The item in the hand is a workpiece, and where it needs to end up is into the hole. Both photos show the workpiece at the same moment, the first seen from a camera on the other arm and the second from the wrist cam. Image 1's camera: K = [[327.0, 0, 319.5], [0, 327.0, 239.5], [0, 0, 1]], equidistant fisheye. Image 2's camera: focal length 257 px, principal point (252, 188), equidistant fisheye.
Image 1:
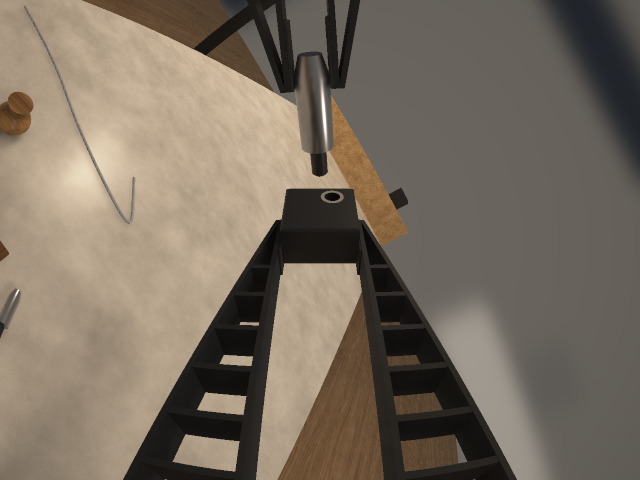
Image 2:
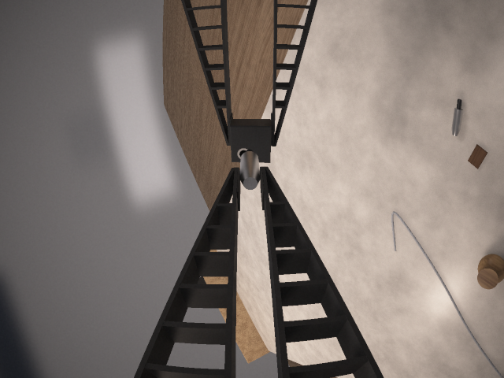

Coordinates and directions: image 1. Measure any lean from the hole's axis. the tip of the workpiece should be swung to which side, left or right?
left

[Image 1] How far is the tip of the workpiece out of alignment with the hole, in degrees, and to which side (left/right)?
4.0 degrees, right

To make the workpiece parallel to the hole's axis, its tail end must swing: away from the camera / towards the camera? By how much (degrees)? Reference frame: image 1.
Away, 4.3 degrees

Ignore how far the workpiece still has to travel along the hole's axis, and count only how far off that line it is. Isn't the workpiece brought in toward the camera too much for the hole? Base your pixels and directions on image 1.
Yes

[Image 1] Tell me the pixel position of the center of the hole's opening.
(332, 196)

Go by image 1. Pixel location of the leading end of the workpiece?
(320, 173)

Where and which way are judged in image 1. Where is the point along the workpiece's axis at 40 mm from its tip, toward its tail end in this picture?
(310, 59)

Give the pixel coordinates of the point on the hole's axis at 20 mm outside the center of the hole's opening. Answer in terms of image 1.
(333, 150)

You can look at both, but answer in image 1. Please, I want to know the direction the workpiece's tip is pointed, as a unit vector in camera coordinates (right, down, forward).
[0.07, 0.71, 0.70]

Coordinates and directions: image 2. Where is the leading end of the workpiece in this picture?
(249, 152)

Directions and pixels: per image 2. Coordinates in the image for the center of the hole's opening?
(243, 154)

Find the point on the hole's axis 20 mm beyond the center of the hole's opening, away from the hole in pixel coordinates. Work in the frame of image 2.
(241, 167)

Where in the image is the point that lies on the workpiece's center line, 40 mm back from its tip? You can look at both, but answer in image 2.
(250, 182)

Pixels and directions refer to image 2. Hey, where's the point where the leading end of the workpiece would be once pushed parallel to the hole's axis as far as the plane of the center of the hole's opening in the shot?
(250, 143)

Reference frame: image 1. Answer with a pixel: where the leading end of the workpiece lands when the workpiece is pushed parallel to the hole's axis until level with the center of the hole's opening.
(320, 208)

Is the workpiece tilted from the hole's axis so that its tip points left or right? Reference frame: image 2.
Left

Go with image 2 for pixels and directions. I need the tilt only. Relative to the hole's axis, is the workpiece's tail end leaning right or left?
Right

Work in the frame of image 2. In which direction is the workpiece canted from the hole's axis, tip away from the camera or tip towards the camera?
Away

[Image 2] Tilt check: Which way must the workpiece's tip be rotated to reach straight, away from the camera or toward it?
The tip must be rotated 4.8° toward the camera.
